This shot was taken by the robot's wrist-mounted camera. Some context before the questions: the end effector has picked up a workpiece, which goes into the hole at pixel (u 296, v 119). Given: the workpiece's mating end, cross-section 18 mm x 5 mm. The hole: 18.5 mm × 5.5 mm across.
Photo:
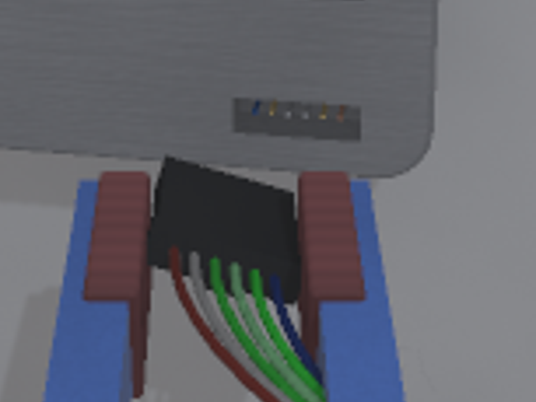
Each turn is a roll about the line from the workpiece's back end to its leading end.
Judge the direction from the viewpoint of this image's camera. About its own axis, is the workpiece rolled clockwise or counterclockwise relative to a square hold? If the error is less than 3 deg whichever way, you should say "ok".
clockwise
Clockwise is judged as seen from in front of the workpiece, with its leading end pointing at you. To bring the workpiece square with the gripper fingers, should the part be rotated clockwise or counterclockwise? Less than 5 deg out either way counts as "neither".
clockwise
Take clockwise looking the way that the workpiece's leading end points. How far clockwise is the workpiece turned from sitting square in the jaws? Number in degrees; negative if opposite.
17
